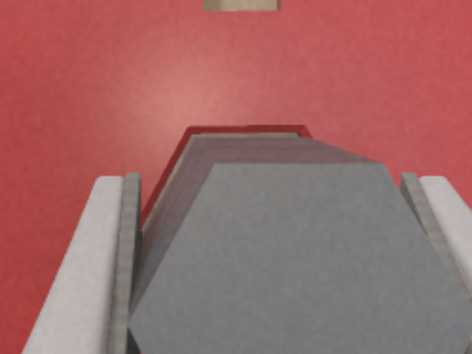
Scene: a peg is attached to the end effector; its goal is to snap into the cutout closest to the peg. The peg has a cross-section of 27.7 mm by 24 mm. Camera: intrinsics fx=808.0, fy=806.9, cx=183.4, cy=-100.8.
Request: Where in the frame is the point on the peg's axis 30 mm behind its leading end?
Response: [295, 309]
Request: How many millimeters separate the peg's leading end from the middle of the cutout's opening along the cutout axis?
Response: Can't tell exactly when looking along the axis: roughly 4 to 16 mm. A look from the side would settle it.
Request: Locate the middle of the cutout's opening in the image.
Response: [249, 234]
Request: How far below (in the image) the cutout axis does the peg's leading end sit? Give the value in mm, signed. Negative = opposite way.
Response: 0.0
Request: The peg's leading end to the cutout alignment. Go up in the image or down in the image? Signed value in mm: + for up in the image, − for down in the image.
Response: 0.0
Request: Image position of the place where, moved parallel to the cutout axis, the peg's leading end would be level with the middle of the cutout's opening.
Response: [249, 234]
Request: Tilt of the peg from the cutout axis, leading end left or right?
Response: left
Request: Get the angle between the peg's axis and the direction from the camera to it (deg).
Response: 12°
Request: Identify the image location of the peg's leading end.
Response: [253, 241]
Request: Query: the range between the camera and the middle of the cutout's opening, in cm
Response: 11.1 cm
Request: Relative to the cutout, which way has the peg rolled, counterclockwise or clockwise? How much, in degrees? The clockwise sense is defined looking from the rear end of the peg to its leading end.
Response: clockwise, 1°
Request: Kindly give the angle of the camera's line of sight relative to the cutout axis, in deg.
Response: 9°
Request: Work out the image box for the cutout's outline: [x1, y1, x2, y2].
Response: [145, 132, 355, 341]
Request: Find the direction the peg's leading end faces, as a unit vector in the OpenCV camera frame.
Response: [-0.03, 0.22, 0.97]
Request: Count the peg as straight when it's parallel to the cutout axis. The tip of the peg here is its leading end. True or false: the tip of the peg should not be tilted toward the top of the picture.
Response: True
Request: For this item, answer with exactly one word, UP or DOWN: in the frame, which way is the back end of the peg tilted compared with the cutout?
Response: DOWN
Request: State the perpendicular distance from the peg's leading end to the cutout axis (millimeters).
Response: 0.0 mm
